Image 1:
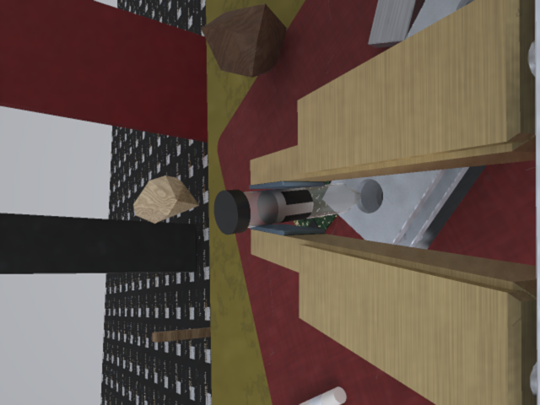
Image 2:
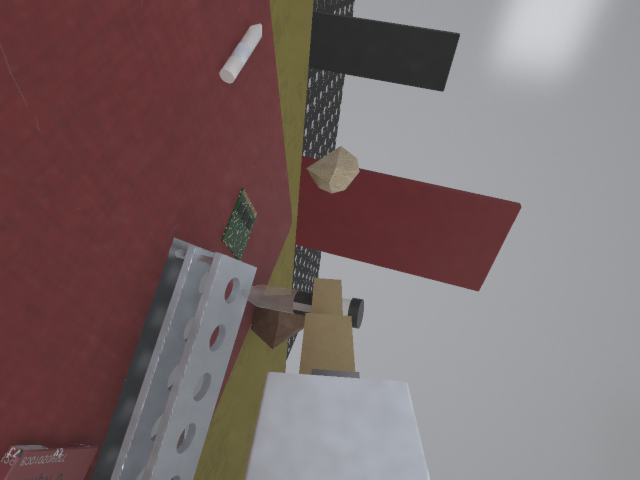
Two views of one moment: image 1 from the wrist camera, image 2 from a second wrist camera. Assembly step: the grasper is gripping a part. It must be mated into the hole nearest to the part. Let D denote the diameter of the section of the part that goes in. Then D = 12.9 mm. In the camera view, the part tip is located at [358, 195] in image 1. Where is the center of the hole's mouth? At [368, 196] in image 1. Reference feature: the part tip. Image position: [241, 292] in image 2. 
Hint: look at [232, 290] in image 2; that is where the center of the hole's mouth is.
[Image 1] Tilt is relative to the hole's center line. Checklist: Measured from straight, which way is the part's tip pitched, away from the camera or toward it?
The tip is pitched 1.9° toward the camera.
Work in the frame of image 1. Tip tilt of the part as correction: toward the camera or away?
As correction, the tip should be tilted 1.9° away from the camera.
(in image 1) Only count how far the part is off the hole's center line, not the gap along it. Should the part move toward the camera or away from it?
toward
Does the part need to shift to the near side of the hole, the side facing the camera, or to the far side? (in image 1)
near
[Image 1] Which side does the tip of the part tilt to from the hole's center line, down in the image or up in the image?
up
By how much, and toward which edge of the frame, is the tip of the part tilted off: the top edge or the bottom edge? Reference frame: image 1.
4.8° toward the top edge
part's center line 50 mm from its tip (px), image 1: [272, 206]
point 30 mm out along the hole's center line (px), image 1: [323, 196]
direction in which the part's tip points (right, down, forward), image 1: [0.78, -0.09, 0.62]
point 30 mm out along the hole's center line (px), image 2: [278, 303]
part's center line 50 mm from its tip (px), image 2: [323, 307]
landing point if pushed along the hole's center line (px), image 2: [233, 289]
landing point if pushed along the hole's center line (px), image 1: [366, 196]
